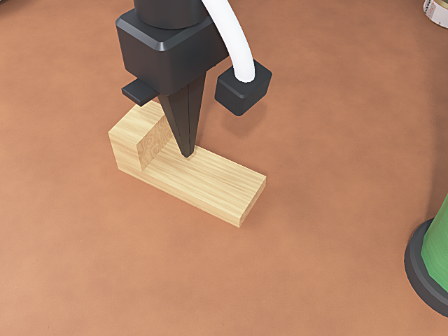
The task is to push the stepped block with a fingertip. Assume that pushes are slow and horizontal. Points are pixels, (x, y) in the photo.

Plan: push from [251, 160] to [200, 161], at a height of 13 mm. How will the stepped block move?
It slides, and turns clockwise by about 15° (seen from above).
